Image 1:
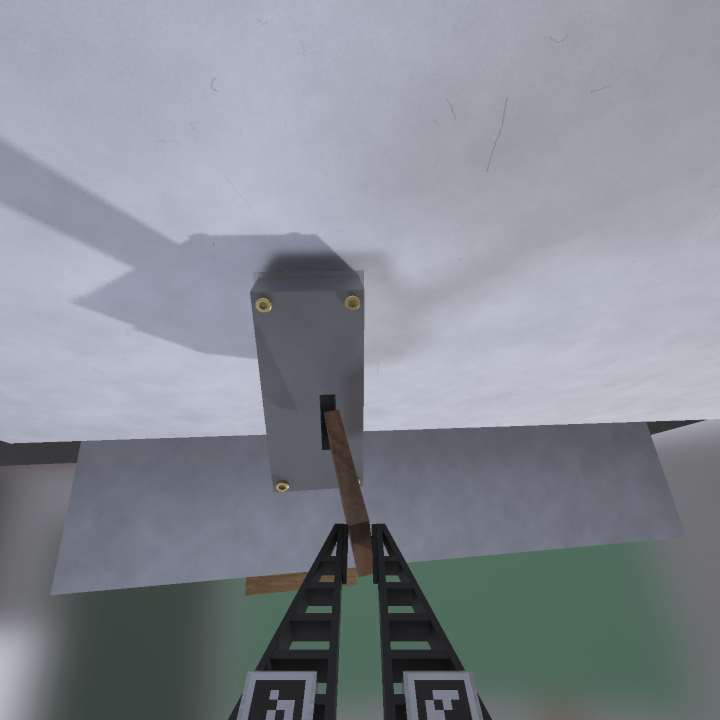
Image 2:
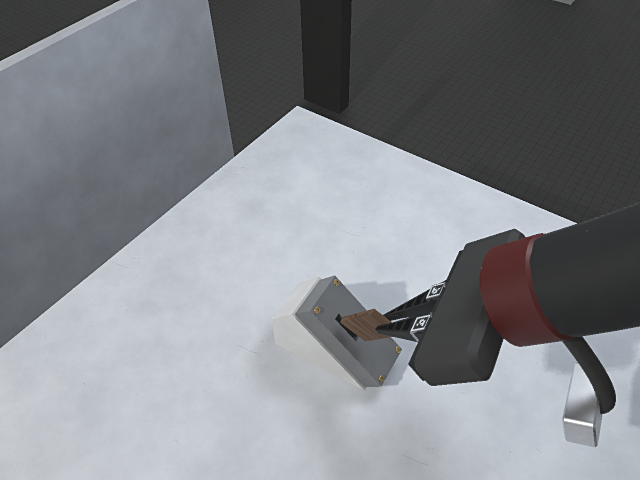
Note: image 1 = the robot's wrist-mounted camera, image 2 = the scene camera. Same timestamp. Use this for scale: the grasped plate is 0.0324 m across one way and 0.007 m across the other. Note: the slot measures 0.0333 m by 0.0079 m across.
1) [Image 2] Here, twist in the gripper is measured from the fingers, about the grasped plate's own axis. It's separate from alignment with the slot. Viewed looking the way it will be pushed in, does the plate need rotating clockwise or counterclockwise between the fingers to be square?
clockwise
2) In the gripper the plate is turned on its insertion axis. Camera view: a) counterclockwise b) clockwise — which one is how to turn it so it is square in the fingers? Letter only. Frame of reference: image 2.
b
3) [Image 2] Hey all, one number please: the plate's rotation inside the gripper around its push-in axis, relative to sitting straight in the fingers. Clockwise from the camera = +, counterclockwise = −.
-5°
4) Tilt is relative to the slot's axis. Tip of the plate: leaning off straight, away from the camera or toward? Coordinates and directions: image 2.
Away
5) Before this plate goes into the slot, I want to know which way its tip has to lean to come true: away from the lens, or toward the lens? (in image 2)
Toward the lens
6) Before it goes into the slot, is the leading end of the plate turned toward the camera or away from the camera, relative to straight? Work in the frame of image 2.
away
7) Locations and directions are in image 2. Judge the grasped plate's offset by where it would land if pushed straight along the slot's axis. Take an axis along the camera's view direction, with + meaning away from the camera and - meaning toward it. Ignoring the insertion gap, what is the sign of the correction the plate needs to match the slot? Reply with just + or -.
+
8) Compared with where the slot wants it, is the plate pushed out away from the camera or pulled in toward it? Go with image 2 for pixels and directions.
Pulled in
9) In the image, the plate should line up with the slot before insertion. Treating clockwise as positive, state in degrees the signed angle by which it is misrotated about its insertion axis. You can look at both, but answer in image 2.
-7°
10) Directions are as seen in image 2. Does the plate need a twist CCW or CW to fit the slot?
It needs a 7° twist CW.
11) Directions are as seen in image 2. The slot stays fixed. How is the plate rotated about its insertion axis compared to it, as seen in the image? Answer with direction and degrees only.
counterclockwise 7 degrees
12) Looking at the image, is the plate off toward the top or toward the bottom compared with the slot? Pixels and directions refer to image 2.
It's off toward the bottom of the image.
